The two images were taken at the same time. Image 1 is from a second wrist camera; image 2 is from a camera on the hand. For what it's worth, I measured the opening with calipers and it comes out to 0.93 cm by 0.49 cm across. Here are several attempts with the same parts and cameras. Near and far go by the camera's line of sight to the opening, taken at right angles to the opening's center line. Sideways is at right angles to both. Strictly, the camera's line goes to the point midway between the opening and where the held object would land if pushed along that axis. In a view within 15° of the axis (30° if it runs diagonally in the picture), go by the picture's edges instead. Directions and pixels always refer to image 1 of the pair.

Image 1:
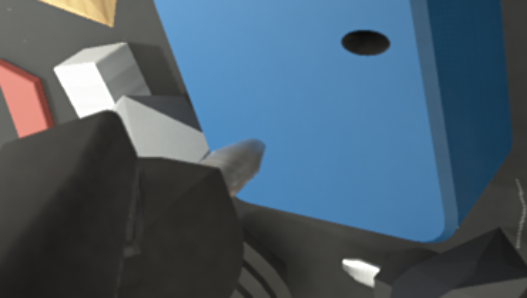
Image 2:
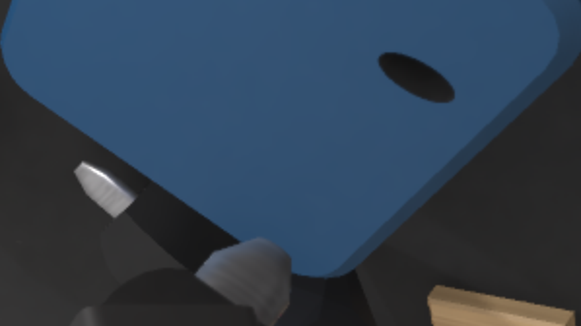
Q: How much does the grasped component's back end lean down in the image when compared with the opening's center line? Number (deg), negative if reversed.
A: 0
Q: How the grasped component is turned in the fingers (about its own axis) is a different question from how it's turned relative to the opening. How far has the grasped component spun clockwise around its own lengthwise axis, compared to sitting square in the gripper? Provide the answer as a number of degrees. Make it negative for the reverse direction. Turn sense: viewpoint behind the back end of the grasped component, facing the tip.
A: 0
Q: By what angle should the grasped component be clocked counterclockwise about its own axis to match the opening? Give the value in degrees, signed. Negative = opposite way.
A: 0

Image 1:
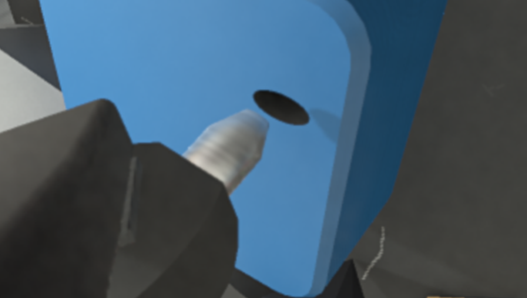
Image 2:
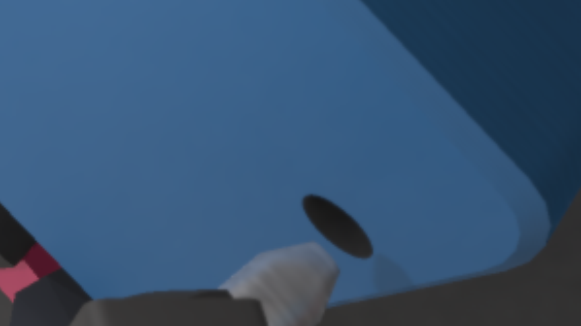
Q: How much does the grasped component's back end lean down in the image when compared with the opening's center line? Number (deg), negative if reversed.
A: 4
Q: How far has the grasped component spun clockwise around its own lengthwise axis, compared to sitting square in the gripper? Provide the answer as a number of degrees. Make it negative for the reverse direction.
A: 22
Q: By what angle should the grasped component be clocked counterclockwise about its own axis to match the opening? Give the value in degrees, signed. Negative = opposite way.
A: -1
